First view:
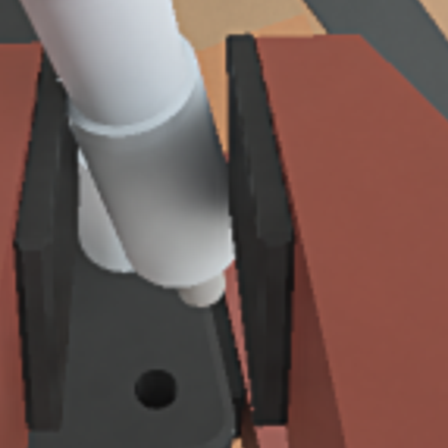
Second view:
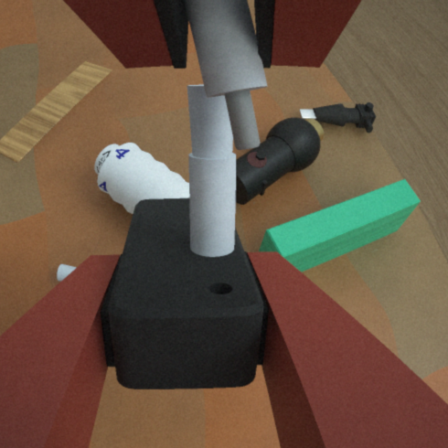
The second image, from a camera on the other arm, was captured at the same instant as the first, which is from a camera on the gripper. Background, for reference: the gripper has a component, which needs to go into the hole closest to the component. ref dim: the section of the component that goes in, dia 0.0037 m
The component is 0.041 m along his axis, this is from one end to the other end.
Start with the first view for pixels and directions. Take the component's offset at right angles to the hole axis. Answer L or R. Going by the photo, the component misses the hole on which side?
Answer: R

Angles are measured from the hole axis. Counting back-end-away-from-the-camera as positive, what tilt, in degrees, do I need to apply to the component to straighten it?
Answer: -5 degrees

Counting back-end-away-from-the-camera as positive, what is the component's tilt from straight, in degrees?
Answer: 5 degrees

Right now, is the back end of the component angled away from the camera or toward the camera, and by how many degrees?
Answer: Away from the camera, 5 degrees

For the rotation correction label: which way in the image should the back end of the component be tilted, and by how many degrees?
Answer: Right, 11°

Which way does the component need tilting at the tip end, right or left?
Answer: Left

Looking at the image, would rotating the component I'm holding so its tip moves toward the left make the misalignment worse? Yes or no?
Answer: No
